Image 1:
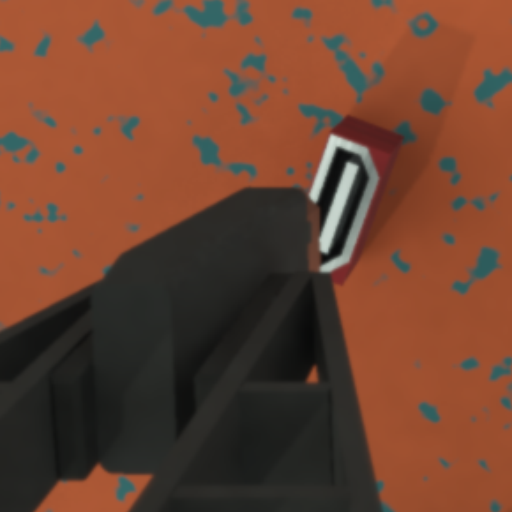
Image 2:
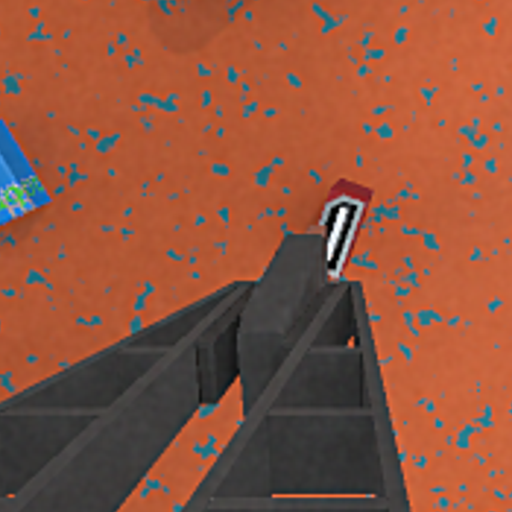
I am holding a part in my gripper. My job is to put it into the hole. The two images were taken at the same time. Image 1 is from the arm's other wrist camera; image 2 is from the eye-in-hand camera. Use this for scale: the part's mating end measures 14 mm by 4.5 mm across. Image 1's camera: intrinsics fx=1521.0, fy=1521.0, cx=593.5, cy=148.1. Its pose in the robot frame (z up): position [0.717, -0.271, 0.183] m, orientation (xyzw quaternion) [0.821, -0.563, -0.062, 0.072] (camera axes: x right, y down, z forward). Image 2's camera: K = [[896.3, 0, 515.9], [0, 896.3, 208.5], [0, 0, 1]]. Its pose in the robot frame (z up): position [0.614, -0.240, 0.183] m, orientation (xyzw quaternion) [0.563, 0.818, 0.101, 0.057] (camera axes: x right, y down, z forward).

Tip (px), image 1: (299, 253)
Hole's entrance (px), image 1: (335, 209)
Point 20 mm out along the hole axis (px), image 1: (299, 253)
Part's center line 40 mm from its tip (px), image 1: (162, 359)
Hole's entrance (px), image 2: (334, 234)
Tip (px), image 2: (315, 263)
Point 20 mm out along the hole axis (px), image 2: (314, 264)
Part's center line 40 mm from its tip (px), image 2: (273, 365)
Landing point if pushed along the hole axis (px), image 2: (335, 234)
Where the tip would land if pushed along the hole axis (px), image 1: (335, 209)
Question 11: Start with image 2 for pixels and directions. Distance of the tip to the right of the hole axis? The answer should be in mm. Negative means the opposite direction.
0
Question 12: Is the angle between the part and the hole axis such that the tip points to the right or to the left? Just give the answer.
Left
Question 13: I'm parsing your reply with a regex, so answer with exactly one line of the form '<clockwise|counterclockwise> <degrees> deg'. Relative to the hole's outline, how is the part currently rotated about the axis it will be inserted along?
counterclockwise 21 deg
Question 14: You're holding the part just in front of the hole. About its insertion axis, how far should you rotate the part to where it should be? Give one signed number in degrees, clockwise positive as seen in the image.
+21°
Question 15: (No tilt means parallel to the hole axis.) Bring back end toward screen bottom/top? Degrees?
Toward screen top, 3°
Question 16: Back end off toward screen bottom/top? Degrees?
Toward screen bottom, 3°
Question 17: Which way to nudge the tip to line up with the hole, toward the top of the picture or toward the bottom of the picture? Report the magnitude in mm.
0 mm
